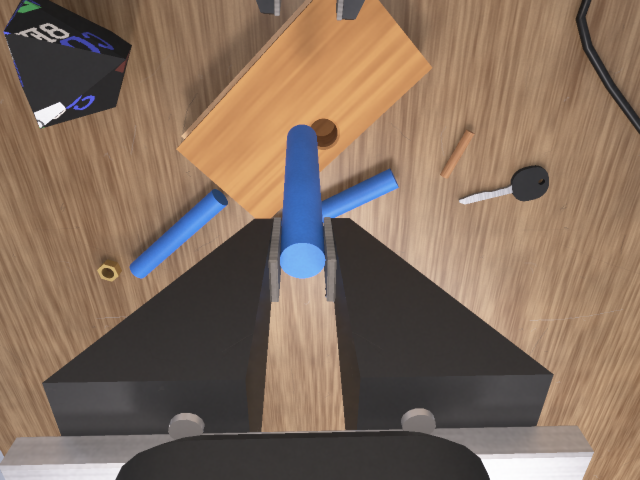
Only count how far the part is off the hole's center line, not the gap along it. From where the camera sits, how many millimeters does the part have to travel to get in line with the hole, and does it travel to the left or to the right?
11.2 mm, to the right
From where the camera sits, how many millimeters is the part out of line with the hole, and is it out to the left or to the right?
11.2 mm, to the left
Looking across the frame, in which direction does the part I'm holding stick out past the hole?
To the left.
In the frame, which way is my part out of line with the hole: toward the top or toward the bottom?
top
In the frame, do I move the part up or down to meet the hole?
down
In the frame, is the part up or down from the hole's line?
It's up from the line in the frame.
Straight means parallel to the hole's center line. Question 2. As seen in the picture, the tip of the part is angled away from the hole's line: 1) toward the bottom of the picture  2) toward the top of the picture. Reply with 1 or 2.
2
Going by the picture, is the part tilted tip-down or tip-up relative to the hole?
tip-up
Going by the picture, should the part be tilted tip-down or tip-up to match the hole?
tip-down
